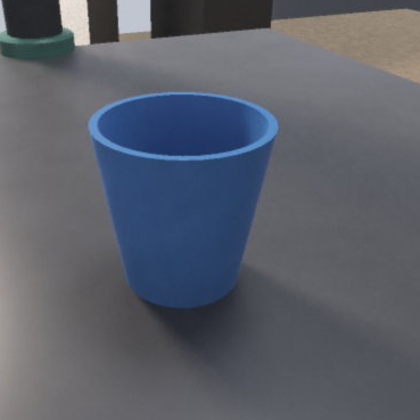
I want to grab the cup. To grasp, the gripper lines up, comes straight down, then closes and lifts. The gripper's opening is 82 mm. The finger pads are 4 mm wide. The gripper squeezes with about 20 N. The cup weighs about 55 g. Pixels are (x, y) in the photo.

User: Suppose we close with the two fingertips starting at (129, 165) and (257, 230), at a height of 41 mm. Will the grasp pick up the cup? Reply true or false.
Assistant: true
